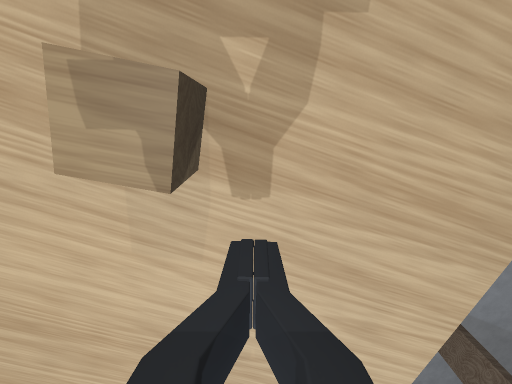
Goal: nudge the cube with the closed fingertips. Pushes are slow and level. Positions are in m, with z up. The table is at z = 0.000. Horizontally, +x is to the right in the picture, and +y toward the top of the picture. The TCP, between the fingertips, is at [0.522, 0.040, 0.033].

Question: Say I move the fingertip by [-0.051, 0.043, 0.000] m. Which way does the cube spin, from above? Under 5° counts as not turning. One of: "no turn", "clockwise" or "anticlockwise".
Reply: clockwise

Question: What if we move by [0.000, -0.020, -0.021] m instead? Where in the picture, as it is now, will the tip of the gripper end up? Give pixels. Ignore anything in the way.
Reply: [254, 269]
